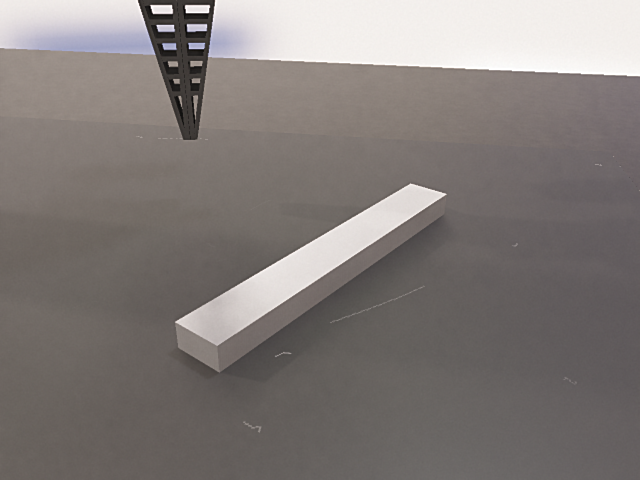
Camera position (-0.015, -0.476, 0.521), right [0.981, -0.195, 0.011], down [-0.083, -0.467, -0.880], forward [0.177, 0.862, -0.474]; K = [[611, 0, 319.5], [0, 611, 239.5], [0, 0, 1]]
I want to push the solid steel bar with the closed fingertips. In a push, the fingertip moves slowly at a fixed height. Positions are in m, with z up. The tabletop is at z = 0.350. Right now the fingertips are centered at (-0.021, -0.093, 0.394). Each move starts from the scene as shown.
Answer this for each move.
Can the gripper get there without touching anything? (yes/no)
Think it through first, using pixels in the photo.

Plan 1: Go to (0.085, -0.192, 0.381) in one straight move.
Path of the gripper's tip: (190, 135) to (395, 208)
Height above the table: 0.044 m to 0.031 m
Nothing is in the way.
Answer: yes

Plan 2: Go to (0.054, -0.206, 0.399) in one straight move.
Path of the gripper's tip: (190, 135) to (347, 192)
Height above the table: 0.044 m to 0.049 m
Nothing is in the way.
Answer: yes

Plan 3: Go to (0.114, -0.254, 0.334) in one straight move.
Path of the gripper's tip: (190, 135) to (483, 341)
Height above the table: 0.044 m to -0.016 m
After 0.112 m, a finger hits the solid steel bar at (331, 233).
Answer: no

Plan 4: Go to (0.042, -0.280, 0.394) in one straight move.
Path of the gripper's tip: (190, 135) to (360, 280)
Height above the table: 0.044 m to 0.044 m
Nothing is in the way.
Answer: yes
